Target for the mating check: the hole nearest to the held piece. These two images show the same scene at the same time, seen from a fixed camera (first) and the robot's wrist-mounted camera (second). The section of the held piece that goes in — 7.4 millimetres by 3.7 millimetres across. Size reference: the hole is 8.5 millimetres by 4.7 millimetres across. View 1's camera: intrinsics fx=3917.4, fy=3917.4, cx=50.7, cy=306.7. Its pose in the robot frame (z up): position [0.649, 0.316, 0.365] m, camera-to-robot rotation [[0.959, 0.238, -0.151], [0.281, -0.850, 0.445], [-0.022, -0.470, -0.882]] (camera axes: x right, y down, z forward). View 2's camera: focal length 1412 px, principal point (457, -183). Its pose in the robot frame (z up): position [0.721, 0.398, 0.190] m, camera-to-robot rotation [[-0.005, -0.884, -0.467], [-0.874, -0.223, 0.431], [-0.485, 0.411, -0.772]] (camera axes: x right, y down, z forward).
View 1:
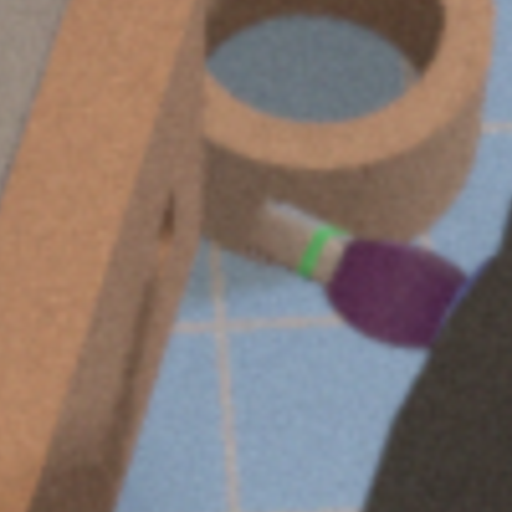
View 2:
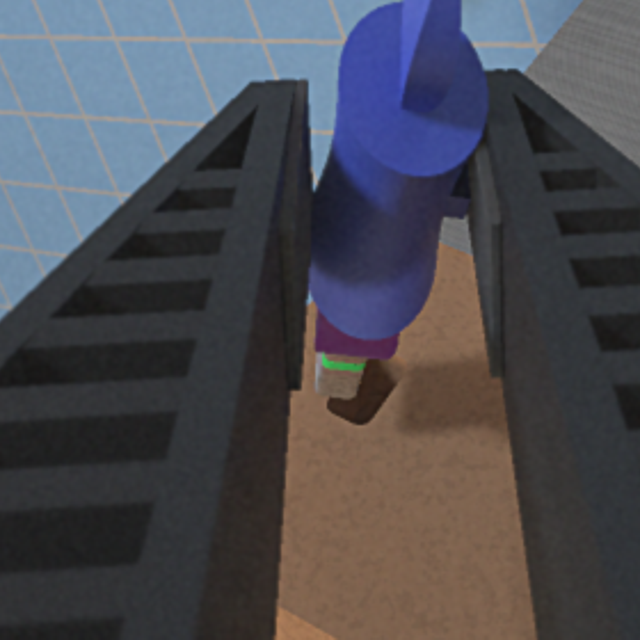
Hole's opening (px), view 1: (166, 234)
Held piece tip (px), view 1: (264, 225)
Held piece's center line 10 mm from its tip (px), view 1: (387, 287)
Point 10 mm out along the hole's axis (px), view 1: (298, 266)
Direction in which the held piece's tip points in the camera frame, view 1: [-0.86, -0.44, 0.24]
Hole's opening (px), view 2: (367, 385)
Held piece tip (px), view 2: (336, 361)
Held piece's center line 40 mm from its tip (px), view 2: (427, 32)
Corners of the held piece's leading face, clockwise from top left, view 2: (317, 322), (358, 327), (355, 401), (313, 397)
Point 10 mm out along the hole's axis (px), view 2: (364, 307)
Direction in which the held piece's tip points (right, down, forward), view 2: [-0.21, 0.81, 0.55]
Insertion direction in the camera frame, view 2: [0.00, 0.88, 0.47]
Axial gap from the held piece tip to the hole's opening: 7.2 mm
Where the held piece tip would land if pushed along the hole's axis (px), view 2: (340, 417)
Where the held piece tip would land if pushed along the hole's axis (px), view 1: (167, 202)
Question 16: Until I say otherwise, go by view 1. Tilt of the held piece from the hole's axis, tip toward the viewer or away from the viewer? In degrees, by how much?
Away, 6°
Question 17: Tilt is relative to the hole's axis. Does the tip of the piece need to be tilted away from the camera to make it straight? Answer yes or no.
no
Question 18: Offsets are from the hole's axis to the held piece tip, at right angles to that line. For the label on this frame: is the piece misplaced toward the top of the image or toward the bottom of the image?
Top
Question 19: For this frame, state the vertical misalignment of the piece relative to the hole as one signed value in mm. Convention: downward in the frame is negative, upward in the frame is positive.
+2.3 mm
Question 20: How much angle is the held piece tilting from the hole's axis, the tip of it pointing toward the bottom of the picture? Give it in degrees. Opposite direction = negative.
-13
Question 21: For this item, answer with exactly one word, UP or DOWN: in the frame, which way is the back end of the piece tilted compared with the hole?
DOWN
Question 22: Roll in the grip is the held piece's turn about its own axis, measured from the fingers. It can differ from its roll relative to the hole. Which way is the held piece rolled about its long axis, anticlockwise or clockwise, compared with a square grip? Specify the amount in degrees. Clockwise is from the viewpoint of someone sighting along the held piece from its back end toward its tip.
Clockwise, 2°
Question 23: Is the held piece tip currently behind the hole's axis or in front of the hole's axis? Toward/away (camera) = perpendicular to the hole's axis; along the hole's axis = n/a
In front
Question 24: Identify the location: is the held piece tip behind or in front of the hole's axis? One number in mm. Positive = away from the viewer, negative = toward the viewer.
-3.6
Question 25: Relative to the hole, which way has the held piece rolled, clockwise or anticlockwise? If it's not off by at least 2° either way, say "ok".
Anticlockwise
